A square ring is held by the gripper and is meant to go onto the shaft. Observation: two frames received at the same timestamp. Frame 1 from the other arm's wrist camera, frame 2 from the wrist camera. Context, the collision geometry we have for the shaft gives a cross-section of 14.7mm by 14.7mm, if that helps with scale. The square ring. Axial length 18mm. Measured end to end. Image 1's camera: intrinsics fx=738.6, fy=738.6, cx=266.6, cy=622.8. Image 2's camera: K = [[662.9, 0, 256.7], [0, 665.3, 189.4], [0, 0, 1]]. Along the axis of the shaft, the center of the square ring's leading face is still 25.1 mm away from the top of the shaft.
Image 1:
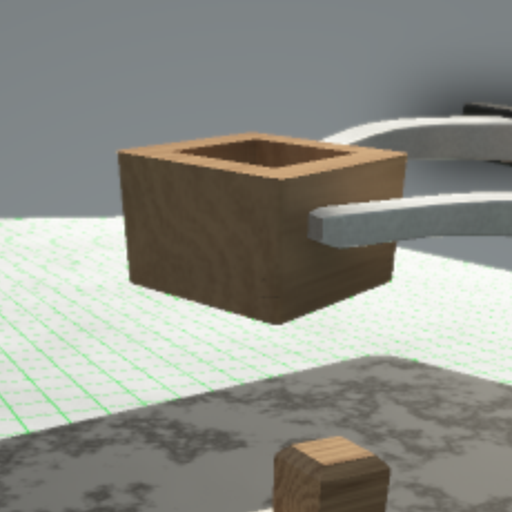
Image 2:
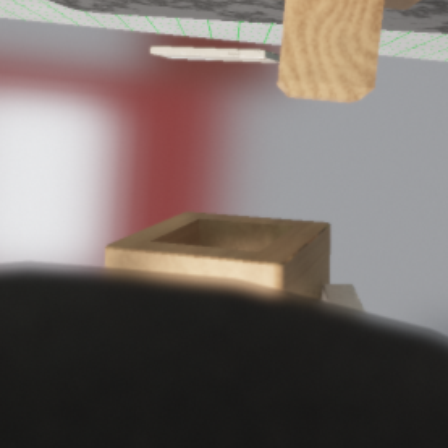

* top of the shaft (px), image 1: (332, 449)
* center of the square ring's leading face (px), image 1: (262, 281)
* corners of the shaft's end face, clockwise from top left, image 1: (290, 444), (340, 435), (376, 455), (325, 465)
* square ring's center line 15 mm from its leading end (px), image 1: (264, 176)
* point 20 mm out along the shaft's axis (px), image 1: (343, 328)
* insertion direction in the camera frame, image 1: [-0.03, 0.83, 0.55]
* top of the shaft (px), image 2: (321, 98)
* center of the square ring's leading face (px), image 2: (225, 233)
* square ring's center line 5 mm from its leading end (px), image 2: (226, 260)
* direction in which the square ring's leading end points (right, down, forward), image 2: [0.00, -0.99, -0.17]
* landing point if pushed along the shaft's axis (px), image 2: (238, 92)
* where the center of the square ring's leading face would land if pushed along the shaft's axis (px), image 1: (258, 430)
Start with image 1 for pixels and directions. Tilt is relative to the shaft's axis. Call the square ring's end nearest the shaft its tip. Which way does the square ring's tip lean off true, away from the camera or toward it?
Away
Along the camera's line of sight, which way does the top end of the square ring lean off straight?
Toward the camera
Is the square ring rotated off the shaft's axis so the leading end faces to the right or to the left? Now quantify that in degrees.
right, 0.3°
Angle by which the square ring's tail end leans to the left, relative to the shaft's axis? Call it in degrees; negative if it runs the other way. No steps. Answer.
0.3
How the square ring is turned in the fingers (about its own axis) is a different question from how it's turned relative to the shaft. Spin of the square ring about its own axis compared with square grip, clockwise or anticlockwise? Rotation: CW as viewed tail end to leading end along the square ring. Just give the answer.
anticlockwise
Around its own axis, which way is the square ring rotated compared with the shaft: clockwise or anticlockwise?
anticlockwise
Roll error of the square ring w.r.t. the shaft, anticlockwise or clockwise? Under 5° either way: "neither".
anticlockwise
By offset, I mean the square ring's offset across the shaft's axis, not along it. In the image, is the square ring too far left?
Yes
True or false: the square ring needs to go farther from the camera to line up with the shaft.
False
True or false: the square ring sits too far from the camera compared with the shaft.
True
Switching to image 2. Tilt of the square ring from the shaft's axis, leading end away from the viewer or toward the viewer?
toward
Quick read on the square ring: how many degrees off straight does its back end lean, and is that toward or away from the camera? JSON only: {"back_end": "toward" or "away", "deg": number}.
{"back_end": "away", "deg": 4.1}
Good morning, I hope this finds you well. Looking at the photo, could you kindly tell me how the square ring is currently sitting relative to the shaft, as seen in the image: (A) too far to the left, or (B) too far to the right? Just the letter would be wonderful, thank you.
A
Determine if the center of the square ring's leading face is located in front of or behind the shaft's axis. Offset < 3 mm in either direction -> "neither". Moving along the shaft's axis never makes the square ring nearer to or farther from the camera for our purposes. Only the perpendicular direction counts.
behind
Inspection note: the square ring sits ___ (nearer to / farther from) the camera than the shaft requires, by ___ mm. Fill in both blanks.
Farther from, 6.2 mm
